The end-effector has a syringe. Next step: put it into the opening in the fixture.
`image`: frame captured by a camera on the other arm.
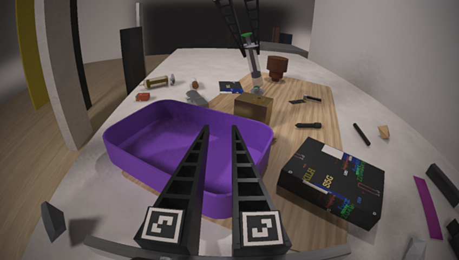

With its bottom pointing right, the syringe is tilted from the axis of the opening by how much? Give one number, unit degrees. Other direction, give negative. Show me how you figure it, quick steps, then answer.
Bottom at [260, 93]
50 mm back along its center line: [253, 62]
If it were straight, that would be at [263, 60]
The difference has a component of 10.2 px left
At about 0.72 px/mm, that's 10.2 / 0.72 = 14.2 mm
Its rear end leans asin(14.2 / 50) = 16° that way, so its bottom points right
So: 16

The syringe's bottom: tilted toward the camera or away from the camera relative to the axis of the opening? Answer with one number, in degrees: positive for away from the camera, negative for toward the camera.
8
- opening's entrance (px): [259, 98]
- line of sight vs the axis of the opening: 68°
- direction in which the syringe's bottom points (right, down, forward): [0.26, 0.77, 0.58]
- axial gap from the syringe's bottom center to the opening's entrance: 9.3 mm
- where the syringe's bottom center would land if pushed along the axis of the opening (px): [259, 99]
